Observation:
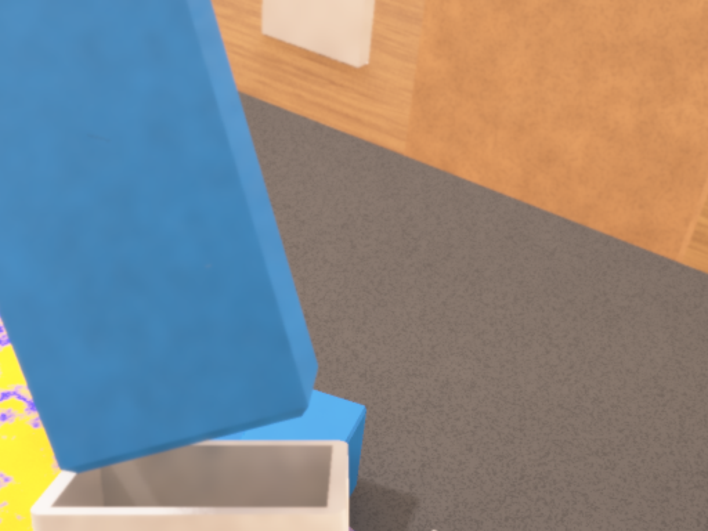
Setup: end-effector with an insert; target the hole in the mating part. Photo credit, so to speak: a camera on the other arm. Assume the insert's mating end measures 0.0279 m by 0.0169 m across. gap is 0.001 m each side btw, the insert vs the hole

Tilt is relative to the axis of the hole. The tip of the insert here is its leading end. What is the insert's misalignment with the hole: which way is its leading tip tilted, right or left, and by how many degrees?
Right, 15 degrees
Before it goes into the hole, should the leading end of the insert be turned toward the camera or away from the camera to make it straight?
away
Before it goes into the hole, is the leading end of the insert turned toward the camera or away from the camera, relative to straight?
toward
